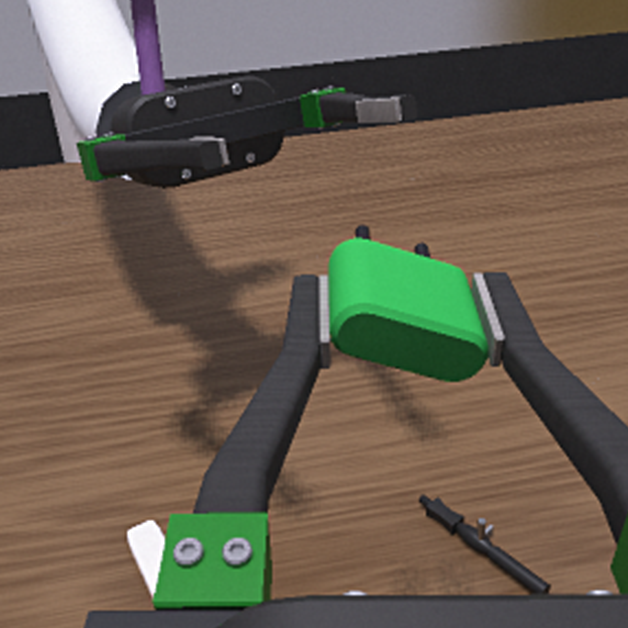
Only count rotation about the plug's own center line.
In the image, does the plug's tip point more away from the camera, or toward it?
Away
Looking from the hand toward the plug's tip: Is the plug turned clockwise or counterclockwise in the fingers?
Clockwise
